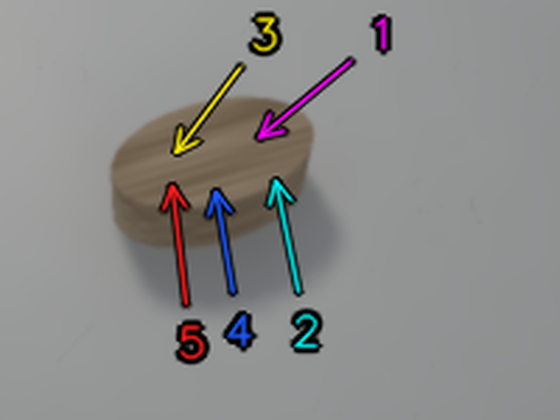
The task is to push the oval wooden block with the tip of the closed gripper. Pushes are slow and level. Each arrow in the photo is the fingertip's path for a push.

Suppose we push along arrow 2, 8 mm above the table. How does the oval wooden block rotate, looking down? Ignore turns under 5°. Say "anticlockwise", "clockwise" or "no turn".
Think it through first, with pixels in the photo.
The push goes from [298, 292] to [275, 181].
In the photo, it goes mostly up.
The center of mass is at [211, 172]. Projected to the push's height, it's at [210, 180].
The push's line passes right of the center of mass.
Pushing up, right of the center of mass, turns it counterclockwise.
Answer: anticlockwise
